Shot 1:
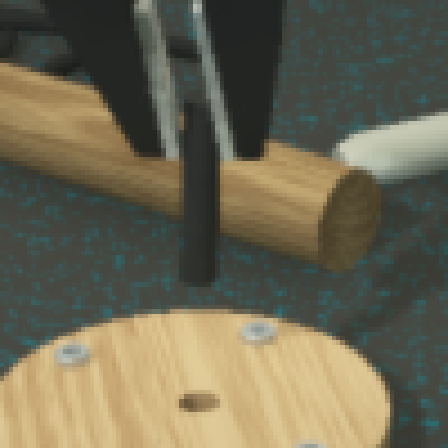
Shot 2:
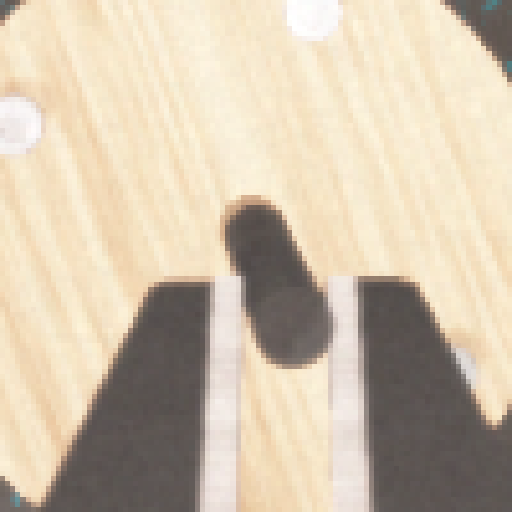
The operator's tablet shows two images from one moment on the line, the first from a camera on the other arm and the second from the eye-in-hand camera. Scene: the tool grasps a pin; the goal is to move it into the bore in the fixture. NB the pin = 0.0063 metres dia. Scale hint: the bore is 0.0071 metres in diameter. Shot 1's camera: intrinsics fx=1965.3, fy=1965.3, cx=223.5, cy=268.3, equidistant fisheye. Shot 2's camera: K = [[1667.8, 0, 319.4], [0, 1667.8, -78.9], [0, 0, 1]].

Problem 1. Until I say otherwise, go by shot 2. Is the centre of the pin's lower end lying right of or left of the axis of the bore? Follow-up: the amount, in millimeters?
0 mm
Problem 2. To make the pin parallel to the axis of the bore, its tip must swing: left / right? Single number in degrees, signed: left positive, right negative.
-4
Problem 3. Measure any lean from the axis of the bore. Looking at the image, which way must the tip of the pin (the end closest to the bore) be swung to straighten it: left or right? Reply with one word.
right
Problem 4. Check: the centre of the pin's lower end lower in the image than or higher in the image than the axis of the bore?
higher
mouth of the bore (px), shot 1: (198, 402)
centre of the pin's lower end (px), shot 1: (198, 277)
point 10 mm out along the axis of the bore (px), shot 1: (196, 351)
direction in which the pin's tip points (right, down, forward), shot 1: [-0.03, 0.89, 0.46]
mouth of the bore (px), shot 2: (251, 226)
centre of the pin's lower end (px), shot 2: (256, 237)
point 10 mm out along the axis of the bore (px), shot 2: (253, 247)
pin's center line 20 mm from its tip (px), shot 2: (277, 287)
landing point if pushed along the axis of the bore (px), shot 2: (252, 192)
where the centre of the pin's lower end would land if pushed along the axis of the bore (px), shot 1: (203, 390)
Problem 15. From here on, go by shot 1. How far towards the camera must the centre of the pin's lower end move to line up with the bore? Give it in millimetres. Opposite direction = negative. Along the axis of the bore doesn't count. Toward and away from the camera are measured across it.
4
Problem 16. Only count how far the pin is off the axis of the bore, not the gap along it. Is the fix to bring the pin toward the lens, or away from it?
Toward the lens, 4 mm.
